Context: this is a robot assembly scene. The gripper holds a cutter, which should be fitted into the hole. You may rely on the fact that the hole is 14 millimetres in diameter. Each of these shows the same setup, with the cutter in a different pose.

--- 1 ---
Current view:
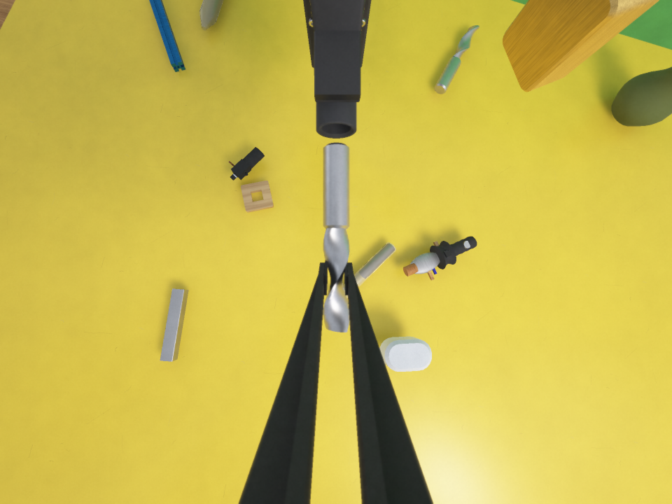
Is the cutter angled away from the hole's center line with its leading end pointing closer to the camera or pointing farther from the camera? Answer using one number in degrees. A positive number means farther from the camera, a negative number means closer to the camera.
0

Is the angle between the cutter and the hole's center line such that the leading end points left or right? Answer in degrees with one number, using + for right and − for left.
0

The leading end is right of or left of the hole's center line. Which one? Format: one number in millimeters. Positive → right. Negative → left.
0.0

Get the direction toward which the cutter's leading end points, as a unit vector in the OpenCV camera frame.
[0.00, -1.00, 0.00]

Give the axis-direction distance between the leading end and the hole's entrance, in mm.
7.2 mm

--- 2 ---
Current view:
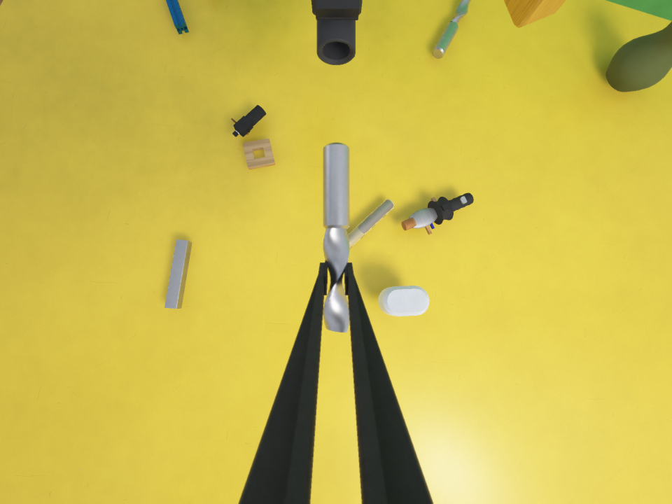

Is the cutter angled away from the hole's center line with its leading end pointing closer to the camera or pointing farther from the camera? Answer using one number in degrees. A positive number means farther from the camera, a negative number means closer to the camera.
0

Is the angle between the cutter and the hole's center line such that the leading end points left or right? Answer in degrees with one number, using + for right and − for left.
0

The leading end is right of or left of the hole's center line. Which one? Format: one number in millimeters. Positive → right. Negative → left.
0.1

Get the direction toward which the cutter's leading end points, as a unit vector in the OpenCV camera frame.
[0.00, -1.00, 0.00]

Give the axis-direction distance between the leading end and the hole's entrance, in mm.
48.4 mm

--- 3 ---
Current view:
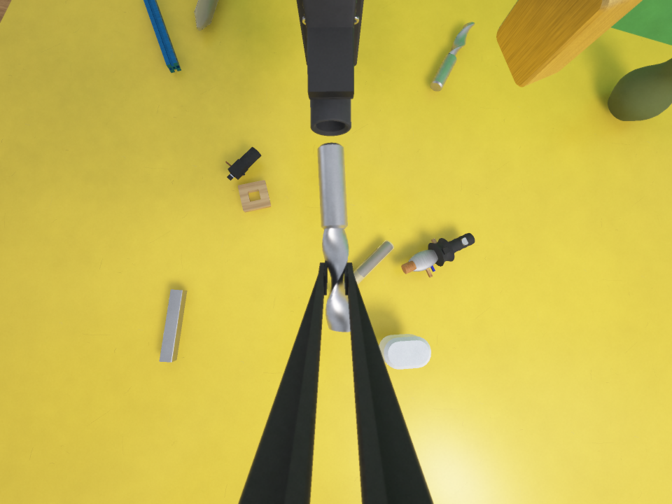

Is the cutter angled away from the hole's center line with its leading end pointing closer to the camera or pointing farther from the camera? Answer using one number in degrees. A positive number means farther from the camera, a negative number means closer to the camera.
0

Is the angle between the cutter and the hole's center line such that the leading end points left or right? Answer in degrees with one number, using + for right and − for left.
-2

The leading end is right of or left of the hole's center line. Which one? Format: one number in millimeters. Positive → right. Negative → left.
-0.3

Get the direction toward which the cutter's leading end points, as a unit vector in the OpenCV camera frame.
[-0.05, -1.00, 0.00]

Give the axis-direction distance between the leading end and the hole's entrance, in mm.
8.5 mm

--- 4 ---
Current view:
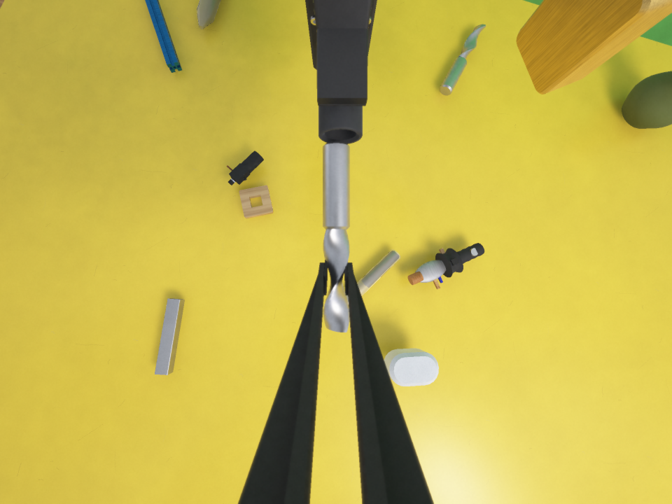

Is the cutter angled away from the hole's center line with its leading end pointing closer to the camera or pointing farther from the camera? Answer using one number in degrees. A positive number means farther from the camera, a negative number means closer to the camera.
-3

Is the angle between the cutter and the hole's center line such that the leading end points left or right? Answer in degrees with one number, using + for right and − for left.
0

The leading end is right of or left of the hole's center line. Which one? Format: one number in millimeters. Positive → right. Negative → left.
-1.9

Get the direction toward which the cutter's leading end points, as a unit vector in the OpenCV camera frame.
[0.00, -1.00, -0.06]

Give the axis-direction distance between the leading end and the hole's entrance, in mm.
0.9 mm

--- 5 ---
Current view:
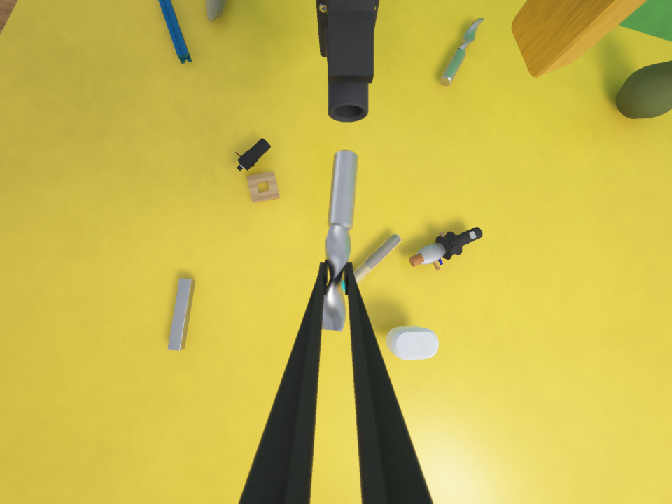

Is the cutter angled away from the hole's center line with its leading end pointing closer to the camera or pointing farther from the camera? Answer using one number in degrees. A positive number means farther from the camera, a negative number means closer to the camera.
11

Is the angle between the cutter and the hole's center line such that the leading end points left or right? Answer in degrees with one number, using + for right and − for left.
5

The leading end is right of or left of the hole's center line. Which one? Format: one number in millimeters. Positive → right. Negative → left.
-0.9

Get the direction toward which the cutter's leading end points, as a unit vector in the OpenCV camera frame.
[0.09, -0.98, 0.18]

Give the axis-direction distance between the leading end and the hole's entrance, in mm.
16.3 mm

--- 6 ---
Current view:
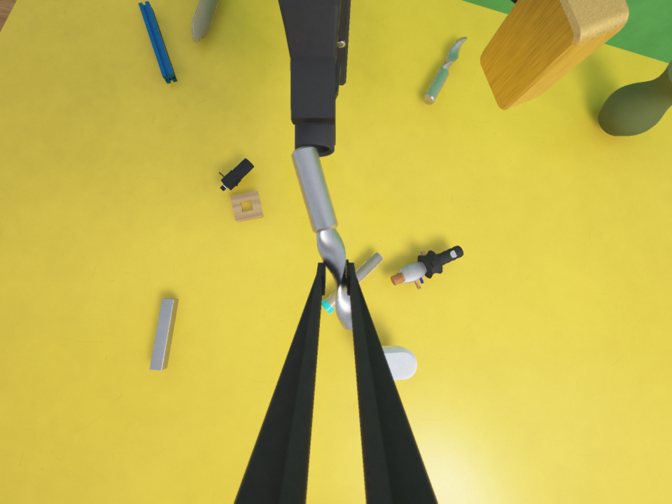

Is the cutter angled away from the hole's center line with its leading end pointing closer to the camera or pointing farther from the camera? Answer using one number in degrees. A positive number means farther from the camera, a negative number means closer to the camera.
-1

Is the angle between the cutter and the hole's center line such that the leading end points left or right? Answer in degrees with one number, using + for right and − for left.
-16

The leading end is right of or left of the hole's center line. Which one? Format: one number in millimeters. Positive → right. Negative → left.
-5.5

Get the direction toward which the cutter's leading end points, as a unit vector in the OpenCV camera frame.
[-0.27, -0.96, -0.03]

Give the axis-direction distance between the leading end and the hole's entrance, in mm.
1.6 mm

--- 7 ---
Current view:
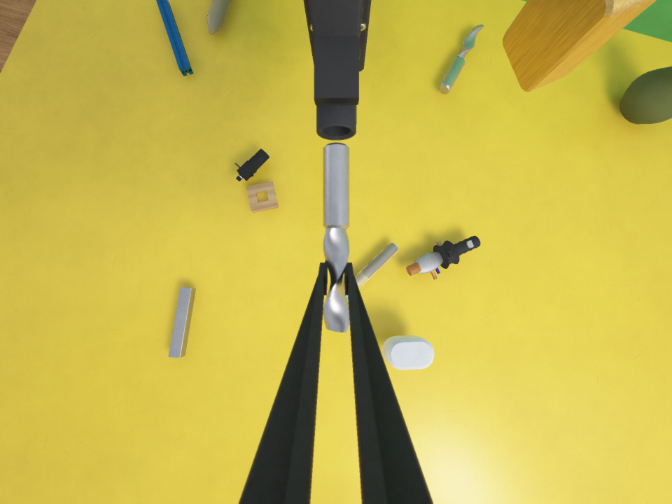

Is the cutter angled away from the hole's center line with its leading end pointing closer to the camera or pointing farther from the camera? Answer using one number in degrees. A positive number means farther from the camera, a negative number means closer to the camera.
0

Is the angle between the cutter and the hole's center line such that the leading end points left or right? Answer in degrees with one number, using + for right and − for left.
0

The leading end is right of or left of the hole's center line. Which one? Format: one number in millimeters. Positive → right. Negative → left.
0.0

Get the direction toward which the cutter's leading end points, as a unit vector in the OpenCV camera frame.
[0.00, -1.00, 0.00]

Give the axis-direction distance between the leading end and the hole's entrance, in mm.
7.7 mm

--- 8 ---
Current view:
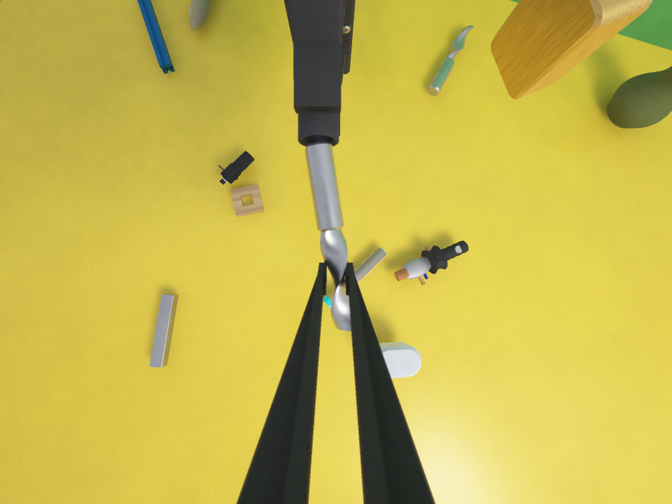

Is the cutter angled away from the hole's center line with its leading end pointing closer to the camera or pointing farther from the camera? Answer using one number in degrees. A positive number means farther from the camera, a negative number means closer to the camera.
-4

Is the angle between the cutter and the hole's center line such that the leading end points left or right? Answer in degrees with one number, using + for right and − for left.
-9

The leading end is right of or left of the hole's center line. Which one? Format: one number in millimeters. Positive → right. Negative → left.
-0.3

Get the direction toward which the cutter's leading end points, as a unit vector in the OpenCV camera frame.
[-0.15, -0.98, -0.10]

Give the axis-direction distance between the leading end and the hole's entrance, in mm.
2.6 mm
